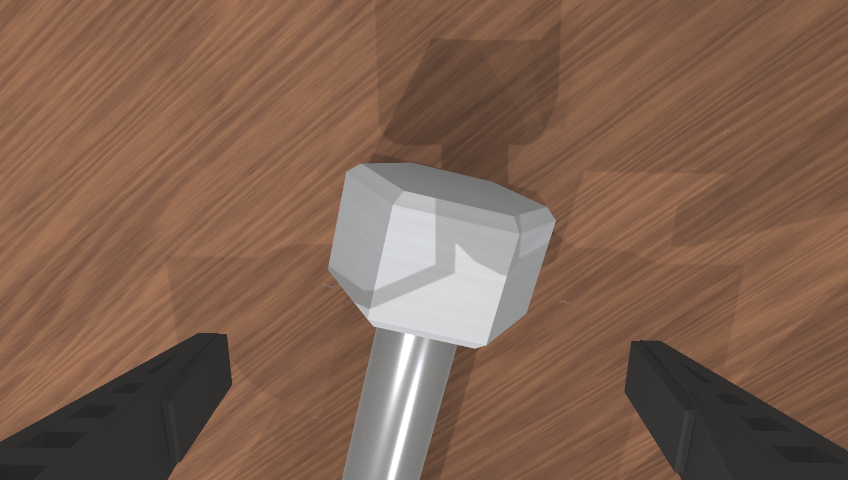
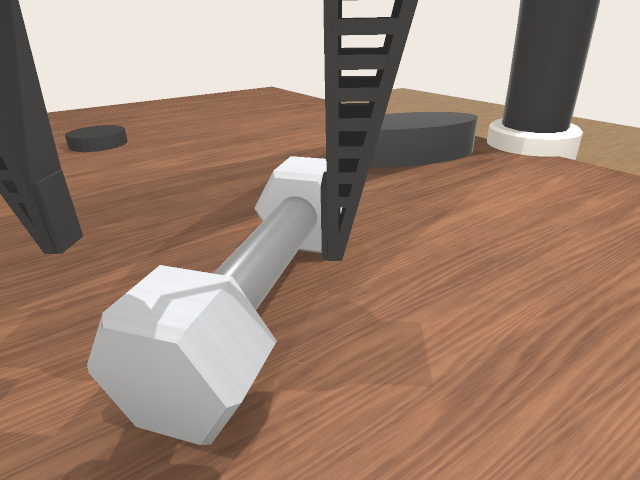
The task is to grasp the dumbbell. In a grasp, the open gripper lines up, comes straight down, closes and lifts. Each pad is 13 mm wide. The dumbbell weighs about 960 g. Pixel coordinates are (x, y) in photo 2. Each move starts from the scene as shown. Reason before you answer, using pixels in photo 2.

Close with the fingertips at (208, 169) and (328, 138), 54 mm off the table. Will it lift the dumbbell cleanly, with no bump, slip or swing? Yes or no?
Way in: clear.
Between the pads: nothing. They close 4 mm short of it.
Answer: No

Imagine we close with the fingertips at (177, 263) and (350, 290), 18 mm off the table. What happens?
Way in: clear.
The fingers overlap it by 19 mm from their tips.
Width at the pads: 23 mm
Once gripped, the pads press on it head-on.
Weight: about 960 g
Center of mass: (262, 257), 5 mm horizontally from the middle of where it's gripped
The pads can hold that.
Answer: It's held firmly, and lifts cleanly.

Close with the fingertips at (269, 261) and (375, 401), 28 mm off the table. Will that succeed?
Way in: a finger hits the dumbbell at (252, 245).
Answer: No.

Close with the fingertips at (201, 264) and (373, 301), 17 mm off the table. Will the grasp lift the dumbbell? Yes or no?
Way in: clear.
The fingers overlap it by 20 mm from their tips.
Width at the pads: 24 mm
Once gripped, the pads press on it head-on.
Weight: about 960 g
Center of mass: (262, 257), 5 mm horizontally from the middle of where it's gripped
The pads can hold that.
Answer: Yes

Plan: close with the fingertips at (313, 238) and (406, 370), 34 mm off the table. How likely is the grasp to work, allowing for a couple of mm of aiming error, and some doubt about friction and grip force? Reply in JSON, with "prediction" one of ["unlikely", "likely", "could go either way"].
Way in: clear.
Between the pads: nothing. They close 12 mm to the side of it.
Answer: {"prediction": "unlikely"}

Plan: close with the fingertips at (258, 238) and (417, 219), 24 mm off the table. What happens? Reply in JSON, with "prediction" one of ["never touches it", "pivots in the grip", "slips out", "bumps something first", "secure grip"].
Way in: a finger hits the dumbbell at (257, 228).
Answer: {"prediction": "bumps something first"}
